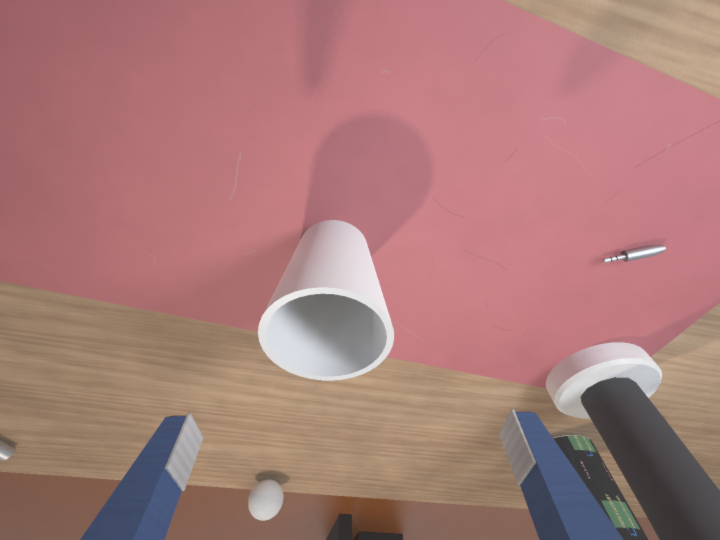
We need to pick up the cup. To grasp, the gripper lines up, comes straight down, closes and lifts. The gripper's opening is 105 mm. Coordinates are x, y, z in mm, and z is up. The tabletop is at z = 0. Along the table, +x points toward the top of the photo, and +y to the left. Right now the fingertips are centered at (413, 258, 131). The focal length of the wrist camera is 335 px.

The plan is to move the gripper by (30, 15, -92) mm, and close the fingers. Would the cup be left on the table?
Yes

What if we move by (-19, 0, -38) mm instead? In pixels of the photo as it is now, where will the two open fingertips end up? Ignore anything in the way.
(239, 366) and (464, 364)

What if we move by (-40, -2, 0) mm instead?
(229, 477) and (483, 473)

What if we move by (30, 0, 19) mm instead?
(132, 436) and (563, 430)

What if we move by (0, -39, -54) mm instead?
(324, 312) and (544, 311)
